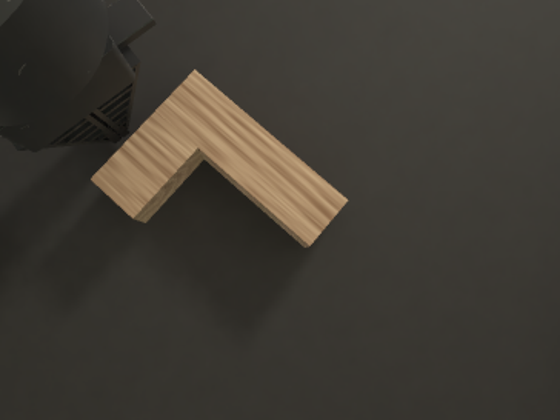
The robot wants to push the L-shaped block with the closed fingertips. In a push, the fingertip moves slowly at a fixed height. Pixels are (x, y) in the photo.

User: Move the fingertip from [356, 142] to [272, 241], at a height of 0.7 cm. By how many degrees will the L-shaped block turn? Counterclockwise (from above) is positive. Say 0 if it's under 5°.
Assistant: -40
